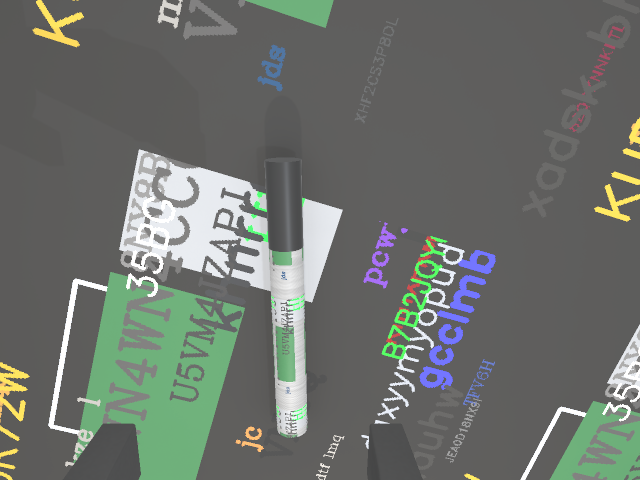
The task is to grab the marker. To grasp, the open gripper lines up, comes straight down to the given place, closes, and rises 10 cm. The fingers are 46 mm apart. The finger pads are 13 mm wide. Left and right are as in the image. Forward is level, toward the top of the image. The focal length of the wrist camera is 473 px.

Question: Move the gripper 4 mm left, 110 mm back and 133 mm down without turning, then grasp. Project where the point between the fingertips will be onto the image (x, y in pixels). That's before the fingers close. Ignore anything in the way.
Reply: (282, 440)

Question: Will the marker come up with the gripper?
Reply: No
